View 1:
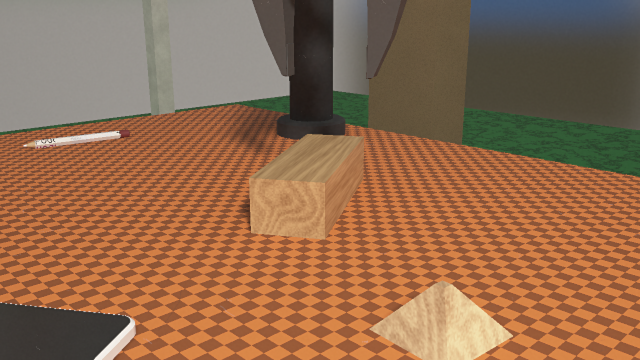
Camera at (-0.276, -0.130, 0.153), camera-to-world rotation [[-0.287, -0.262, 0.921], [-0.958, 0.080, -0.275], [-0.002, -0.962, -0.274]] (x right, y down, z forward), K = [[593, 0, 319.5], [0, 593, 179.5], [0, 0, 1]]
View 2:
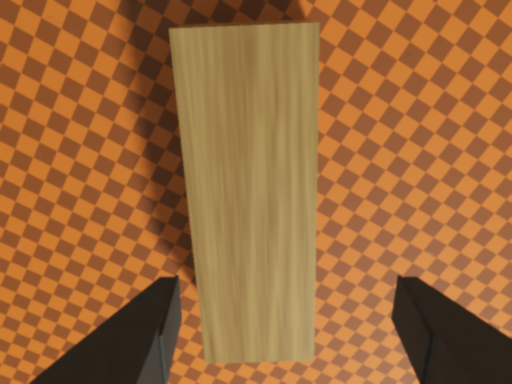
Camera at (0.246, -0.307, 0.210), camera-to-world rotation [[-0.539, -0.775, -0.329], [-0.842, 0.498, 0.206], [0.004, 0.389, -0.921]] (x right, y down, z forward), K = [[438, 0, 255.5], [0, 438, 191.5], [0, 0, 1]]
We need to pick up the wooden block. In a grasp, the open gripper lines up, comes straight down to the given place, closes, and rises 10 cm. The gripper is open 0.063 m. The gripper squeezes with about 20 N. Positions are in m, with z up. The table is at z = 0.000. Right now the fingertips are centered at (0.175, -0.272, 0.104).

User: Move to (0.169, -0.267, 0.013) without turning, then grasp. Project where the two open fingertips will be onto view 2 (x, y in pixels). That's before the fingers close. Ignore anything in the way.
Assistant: (206, 197) and (334, 197)

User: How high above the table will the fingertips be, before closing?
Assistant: 0.013 m

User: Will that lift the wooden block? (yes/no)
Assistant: no
